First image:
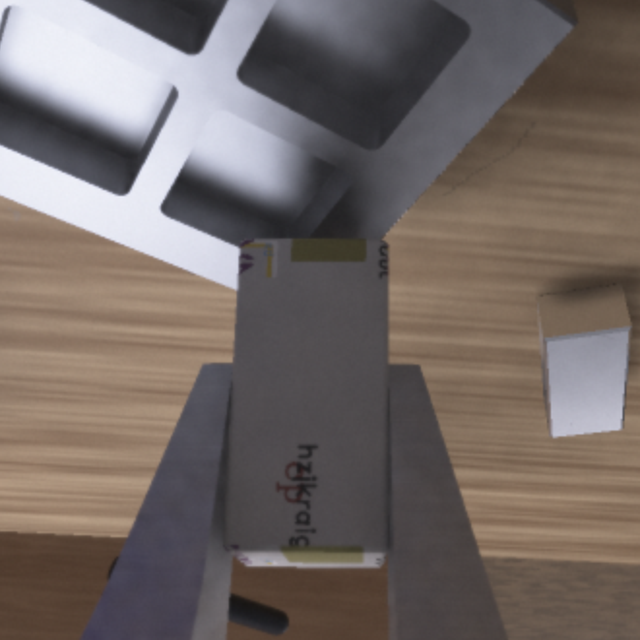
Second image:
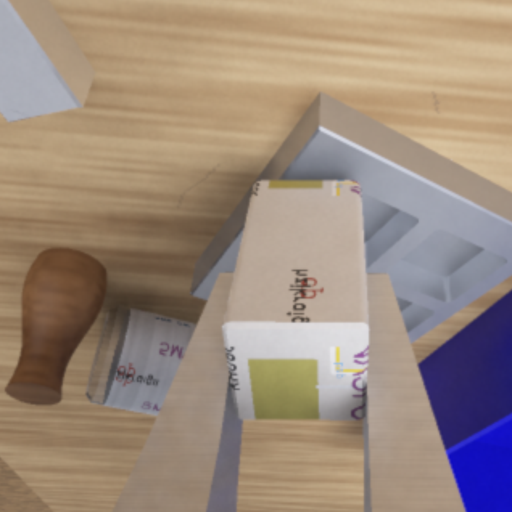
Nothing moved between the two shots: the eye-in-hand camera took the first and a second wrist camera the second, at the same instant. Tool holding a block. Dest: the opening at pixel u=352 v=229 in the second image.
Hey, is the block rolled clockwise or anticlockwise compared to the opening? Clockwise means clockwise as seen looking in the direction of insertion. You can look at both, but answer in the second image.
Anticlockwise

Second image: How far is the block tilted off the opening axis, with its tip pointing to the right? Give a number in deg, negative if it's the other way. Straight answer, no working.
0

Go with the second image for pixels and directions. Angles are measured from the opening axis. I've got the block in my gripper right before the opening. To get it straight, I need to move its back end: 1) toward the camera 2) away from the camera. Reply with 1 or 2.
2

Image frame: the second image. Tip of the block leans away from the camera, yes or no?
Yes

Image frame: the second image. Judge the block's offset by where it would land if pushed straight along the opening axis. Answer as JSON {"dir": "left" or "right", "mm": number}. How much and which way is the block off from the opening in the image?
{"dir": "left", "mm": 10.0}

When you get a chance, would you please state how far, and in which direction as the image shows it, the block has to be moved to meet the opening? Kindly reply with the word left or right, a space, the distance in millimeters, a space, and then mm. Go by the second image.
right 10.0 mm

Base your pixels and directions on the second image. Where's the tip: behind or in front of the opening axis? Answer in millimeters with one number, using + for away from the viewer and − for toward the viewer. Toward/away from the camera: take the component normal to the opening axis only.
-9.3

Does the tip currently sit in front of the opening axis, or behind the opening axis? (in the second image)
In front
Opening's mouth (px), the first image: (254, 195)
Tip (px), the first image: (317, 270)
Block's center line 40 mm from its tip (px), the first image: (310, 515)
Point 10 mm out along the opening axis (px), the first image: (249, 240)
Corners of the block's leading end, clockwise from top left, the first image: (244, 238), (384, 239), (380, 297), (260, 296)
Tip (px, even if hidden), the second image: (308, 225)
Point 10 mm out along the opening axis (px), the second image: (352, 262)
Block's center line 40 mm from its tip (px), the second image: (299, 349)
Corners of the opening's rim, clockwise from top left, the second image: (337, 180), (421, 219), (364, 270), (285, 239)
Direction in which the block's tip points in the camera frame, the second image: [0.01, -0.63, 0.77]
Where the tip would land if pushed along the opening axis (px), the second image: (309, 202)
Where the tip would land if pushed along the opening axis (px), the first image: (318, 239)

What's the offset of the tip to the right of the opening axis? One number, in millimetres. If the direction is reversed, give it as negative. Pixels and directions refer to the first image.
10.9

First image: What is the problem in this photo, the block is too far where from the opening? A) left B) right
B
